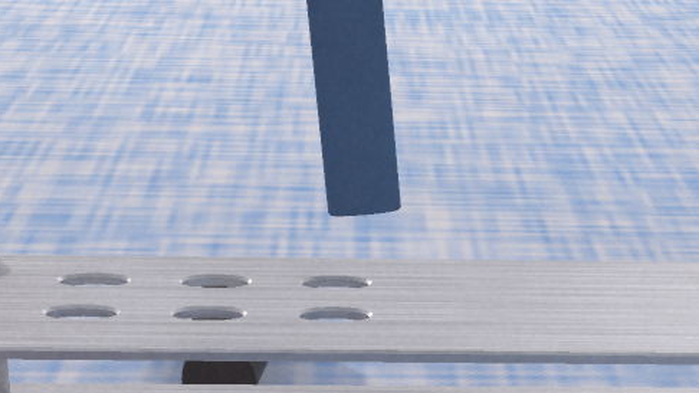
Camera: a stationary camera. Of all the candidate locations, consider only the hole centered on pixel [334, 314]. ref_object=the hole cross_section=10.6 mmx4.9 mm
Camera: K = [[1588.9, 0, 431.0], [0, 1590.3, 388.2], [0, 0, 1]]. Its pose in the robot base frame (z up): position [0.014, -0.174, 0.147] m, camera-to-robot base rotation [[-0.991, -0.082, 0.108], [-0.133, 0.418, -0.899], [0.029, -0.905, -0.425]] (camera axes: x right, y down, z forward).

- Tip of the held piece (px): (364, 212)
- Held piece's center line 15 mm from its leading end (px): (354, 103)
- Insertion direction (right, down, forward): [-0.03, 0.90, 0.43]
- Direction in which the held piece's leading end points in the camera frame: [0.08, 0.96, 0.28]
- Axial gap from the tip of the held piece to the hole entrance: 19.2 mm
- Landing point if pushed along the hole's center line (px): (363, 339)
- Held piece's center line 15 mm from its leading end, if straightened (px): (366, 106)
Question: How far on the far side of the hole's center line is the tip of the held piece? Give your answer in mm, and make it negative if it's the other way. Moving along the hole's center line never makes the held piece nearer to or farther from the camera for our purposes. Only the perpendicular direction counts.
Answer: -9.4
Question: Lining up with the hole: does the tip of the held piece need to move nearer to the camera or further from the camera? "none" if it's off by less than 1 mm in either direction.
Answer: Further
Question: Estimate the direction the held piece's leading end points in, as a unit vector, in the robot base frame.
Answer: [-0.13, 0.14, -0.98]
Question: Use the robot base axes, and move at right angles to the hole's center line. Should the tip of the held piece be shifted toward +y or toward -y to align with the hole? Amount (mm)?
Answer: 8.5 mm -y
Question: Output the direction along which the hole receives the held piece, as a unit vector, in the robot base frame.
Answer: [0.00, 0.00, -1.00]
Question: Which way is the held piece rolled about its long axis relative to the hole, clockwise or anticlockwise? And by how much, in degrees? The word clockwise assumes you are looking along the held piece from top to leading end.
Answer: 1.1° clockwise
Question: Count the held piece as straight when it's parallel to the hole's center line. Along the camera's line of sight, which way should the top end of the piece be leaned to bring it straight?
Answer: Toward the camera
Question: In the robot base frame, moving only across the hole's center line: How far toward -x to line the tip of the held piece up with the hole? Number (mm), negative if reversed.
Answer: -5.9
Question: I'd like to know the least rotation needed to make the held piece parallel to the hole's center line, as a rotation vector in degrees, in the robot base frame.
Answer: [-8, -8, 0]
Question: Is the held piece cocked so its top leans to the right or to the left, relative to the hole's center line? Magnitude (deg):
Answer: 6.0° left
